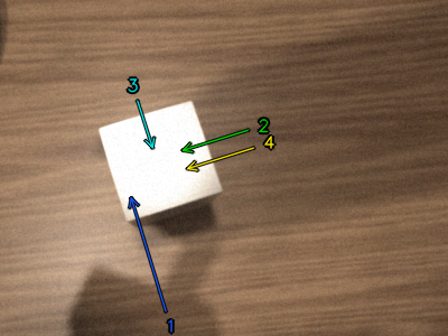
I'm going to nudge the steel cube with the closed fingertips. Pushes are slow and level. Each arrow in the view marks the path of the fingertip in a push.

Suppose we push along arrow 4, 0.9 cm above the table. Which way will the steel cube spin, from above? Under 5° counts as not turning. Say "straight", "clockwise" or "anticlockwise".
straight
